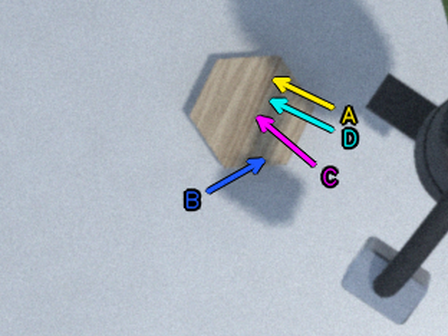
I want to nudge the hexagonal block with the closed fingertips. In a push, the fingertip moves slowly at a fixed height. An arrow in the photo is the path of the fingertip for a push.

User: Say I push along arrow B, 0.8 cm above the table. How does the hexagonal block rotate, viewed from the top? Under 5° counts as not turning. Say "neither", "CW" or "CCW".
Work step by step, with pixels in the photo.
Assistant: The push goes from (208, 191) to (261, 160).
In the photo, it goes mostly right.
The center of mass is at (252, 112).
The push's line passes below the center of mass.
Pushing right, below the center of mass, turns it counterclockwise.
Answer: CCW
